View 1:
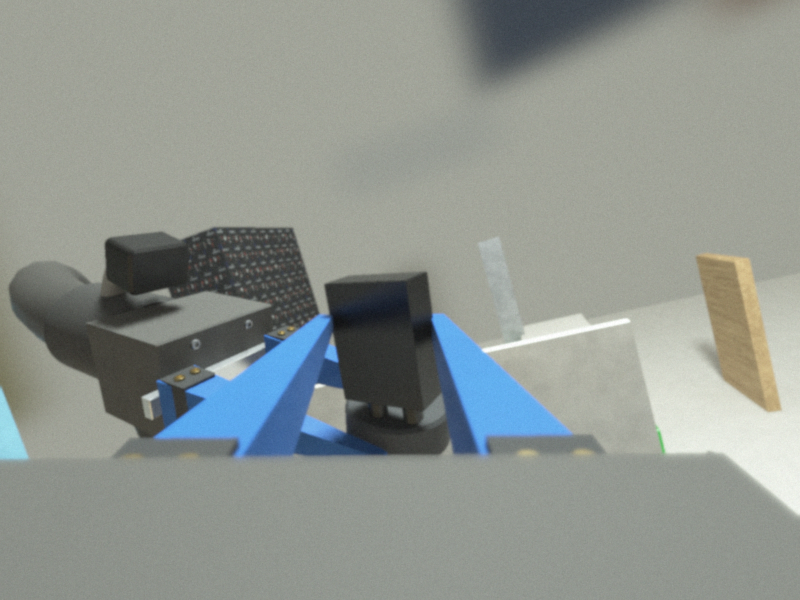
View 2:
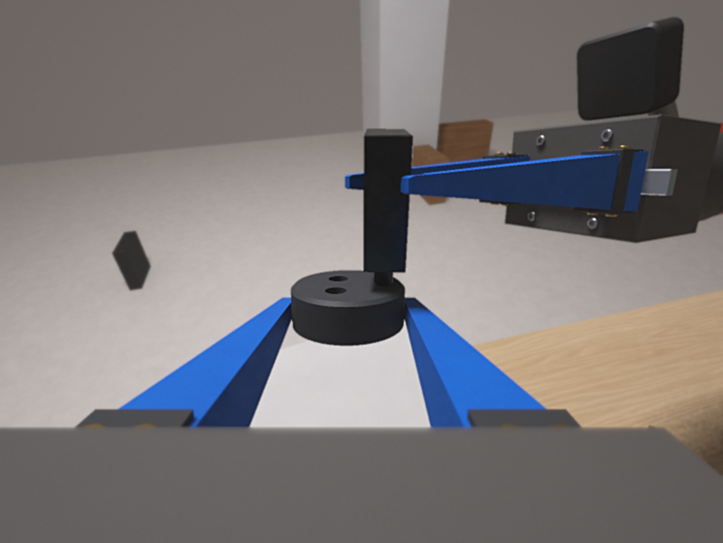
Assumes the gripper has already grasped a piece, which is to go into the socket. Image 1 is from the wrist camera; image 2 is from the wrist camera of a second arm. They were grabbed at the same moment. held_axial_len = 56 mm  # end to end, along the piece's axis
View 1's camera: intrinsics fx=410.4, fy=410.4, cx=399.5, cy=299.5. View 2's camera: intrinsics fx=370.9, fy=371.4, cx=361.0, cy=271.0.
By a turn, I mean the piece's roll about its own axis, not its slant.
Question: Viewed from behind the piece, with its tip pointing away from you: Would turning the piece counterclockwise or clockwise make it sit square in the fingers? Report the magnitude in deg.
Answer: 31° counterclockwise
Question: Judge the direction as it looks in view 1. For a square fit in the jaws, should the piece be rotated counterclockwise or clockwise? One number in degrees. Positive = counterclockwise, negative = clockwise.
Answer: 31
